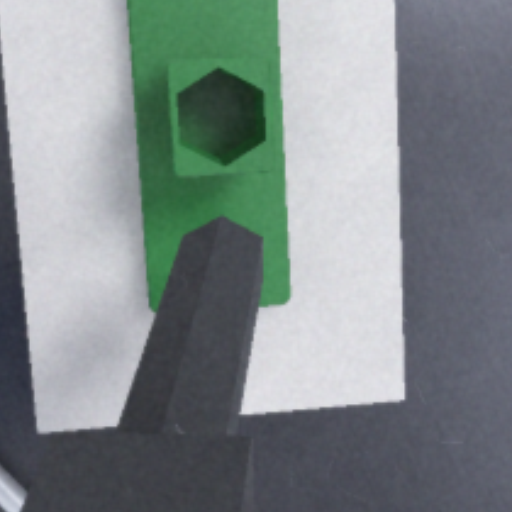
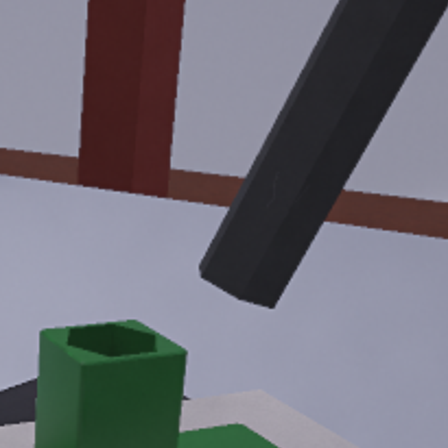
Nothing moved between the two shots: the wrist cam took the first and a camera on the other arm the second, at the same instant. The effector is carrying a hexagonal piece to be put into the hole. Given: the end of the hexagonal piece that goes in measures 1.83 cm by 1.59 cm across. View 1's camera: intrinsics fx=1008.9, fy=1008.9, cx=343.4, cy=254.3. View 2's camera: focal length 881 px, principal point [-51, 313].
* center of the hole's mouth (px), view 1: [221, 117]
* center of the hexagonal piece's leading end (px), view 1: [223, 256]
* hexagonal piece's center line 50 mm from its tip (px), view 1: [185, 407]
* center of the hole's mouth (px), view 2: [111, 339]
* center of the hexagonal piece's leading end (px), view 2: [235, 287]
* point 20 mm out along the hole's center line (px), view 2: [119, 244]
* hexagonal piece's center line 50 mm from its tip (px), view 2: [362, 55]
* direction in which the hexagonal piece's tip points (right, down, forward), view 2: [-0.36, 0.86, 0.37]
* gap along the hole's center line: 9.4 mm
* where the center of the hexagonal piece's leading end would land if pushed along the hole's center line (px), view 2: [229, 329]
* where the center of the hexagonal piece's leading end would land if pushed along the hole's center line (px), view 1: [221, 249]
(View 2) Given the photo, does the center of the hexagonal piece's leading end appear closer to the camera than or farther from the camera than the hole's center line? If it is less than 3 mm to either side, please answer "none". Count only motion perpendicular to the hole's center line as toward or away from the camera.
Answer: farther
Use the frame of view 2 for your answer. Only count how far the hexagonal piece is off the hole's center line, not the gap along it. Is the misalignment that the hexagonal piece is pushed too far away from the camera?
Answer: Yes
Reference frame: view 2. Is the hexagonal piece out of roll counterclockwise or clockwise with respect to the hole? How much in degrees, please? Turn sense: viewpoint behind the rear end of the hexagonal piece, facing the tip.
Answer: clockwise, 2°
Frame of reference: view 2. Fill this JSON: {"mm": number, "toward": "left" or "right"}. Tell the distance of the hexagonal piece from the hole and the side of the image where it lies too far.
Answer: {"mm": 23.4, "toward": "right"}
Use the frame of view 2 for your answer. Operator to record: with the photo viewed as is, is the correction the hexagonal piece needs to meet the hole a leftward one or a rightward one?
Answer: Leftward
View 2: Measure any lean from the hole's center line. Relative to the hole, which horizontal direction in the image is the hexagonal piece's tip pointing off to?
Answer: Left
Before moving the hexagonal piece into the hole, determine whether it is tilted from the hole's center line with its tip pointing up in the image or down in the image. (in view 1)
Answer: up
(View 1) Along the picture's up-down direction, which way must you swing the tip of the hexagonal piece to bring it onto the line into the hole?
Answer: Downward
